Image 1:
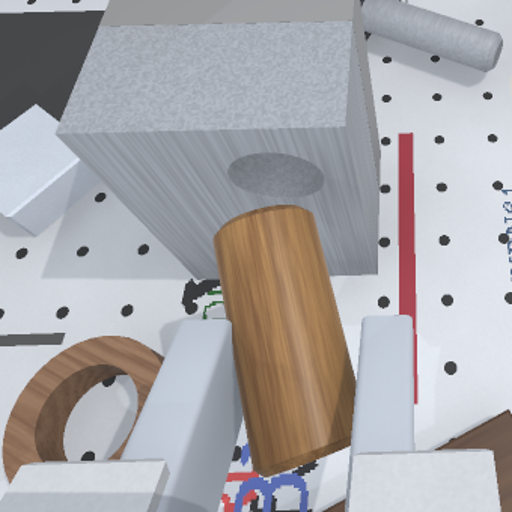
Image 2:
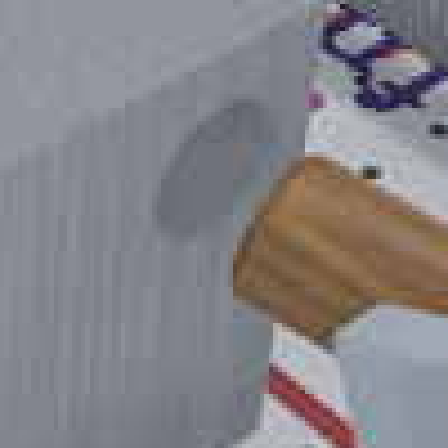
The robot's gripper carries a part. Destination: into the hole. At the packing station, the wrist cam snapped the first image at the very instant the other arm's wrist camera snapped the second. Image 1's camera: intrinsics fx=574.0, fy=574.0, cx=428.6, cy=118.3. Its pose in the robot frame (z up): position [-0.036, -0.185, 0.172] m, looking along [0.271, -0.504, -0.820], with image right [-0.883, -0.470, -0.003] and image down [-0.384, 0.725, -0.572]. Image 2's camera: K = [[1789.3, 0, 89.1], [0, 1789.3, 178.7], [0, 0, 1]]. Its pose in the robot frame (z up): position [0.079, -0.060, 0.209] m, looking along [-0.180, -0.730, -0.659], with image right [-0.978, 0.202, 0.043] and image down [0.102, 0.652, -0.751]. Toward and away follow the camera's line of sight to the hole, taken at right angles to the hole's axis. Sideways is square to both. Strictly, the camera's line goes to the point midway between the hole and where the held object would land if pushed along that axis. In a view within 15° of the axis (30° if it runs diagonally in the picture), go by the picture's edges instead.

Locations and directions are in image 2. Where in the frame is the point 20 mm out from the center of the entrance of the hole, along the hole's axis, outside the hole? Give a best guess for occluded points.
(332, 255)
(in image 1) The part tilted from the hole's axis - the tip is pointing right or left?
Left
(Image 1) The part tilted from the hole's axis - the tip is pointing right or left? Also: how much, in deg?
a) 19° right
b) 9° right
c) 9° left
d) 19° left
d
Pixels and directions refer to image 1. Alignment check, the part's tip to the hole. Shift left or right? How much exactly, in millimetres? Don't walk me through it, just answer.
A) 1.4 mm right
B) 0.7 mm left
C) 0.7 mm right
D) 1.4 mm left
A
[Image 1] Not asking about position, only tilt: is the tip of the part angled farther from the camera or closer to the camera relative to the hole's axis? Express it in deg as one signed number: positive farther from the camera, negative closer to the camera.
-5
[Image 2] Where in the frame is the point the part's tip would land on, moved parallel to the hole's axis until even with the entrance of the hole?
(207, 174)
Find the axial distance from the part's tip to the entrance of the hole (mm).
10.5 mm
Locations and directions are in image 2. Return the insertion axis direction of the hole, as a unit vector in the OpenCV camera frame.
[-0.66, -0.52, 0.55]
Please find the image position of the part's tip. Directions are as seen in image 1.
(263, 221)
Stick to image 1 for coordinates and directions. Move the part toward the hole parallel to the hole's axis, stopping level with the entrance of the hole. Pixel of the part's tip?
(270, 177)
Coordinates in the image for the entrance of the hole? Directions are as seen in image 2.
(215, 170)
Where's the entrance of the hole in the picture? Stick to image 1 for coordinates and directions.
(276, 177)
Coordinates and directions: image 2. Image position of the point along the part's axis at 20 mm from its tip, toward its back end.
(410, 302)
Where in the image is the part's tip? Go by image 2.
(266, 218)
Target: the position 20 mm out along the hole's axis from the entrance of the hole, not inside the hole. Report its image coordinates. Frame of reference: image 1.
(264, 266)
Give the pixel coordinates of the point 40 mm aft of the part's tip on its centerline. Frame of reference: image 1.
(308, 429)
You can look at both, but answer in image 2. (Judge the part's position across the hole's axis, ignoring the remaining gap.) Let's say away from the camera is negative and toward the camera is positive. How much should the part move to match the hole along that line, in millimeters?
-1.0 mm
